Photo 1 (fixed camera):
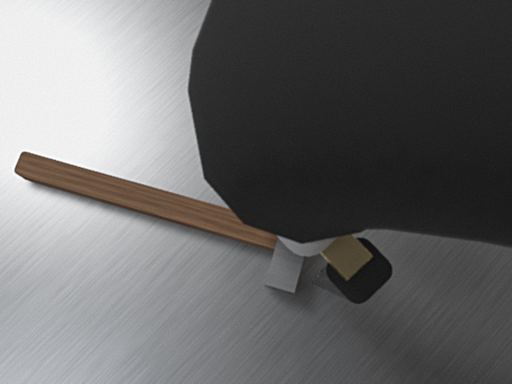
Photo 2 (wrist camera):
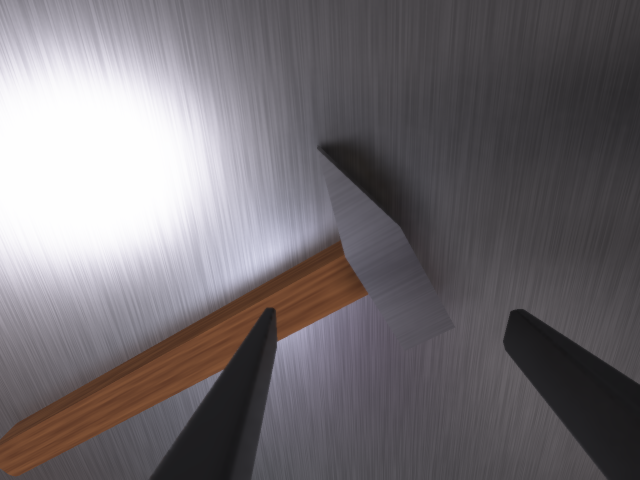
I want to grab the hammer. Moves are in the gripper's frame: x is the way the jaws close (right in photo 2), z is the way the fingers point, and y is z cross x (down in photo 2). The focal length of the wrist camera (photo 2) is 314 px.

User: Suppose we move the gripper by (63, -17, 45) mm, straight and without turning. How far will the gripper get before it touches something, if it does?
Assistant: About 46 mm

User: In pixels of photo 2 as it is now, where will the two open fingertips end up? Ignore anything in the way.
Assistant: (438, 227) and (605, 228)

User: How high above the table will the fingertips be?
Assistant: 4 mm

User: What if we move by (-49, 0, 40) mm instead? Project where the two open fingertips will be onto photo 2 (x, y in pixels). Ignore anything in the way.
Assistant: (173, 268) and (339, 269)

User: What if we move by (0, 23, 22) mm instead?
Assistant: (286, 341) and (464, 342)

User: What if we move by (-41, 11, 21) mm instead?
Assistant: (175, 315) and (360, 316)

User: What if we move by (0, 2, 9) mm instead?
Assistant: (279, 314) and (488, 315)

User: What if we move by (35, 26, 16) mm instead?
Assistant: (376, 359) and (559, 360)

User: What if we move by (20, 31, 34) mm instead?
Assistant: (334, 338) and (493, 339)
